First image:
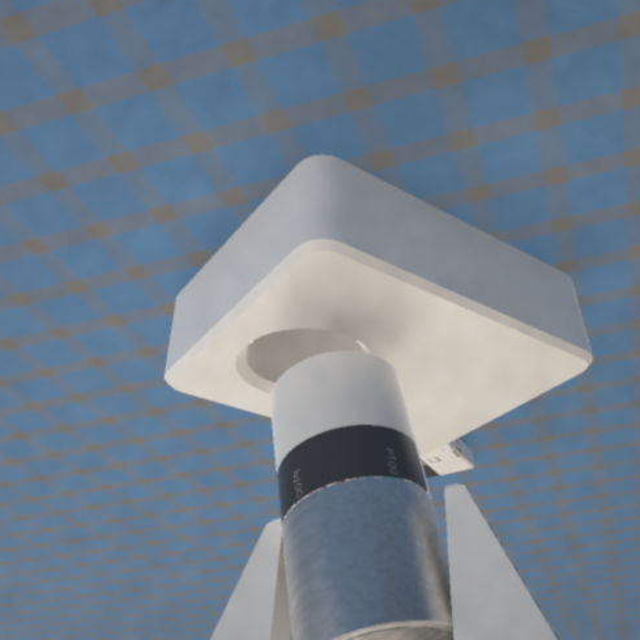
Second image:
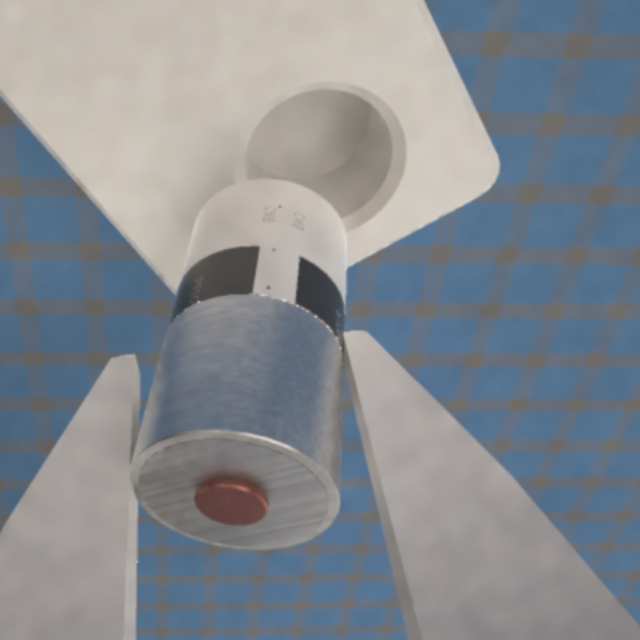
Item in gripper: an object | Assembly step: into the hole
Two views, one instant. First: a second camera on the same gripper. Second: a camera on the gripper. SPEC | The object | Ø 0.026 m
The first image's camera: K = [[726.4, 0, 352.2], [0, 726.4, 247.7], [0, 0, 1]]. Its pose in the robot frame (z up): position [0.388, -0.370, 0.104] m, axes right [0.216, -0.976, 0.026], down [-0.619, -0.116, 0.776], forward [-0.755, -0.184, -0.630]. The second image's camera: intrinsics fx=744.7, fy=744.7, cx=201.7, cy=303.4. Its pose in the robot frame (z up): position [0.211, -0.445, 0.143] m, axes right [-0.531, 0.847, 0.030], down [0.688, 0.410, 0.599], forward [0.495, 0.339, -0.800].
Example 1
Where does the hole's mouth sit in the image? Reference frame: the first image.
(305,366)
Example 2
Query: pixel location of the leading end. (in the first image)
(335,393)
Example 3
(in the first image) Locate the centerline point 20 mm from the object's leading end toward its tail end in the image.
(351,482)
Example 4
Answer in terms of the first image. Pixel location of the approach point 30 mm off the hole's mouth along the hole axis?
(303,502)
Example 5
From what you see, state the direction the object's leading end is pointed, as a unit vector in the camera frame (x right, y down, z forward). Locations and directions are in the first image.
[-0.16, -0.64, 0.75]
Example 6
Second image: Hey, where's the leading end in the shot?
(269,241)
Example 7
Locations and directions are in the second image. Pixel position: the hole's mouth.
(320,166)
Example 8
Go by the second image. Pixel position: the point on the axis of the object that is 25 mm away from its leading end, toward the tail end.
(253,348)
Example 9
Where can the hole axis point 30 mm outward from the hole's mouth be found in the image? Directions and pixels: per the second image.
(352,259)
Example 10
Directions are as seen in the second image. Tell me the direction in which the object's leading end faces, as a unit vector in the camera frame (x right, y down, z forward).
[0.16, -0.69, 0.71]
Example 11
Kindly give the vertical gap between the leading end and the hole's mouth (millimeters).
12.4
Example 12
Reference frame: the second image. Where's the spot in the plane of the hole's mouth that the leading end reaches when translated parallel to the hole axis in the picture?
(262,205)
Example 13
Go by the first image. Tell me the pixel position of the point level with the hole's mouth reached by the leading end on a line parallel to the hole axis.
(334,339)
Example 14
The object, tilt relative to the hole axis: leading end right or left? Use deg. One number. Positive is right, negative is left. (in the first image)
-7
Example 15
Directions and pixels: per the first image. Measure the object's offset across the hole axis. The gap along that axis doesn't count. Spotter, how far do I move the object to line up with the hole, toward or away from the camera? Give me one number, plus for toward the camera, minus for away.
-10.9 mm
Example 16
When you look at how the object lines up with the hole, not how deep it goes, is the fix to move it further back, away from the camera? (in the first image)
Yes
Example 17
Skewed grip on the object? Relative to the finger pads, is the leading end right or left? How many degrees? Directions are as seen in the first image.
11° left
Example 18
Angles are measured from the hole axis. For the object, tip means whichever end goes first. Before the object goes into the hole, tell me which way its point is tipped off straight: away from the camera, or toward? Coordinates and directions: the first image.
Away
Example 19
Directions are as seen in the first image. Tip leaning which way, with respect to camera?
Away from the camera.
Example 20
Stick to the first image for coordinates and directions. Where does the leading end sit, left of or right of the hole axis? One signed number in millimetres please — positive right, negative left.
+6.3
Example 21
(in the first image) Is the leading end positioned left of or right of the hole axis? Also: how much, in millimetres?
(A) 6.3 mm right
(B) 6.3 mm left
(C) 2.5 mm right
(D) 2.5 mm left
A
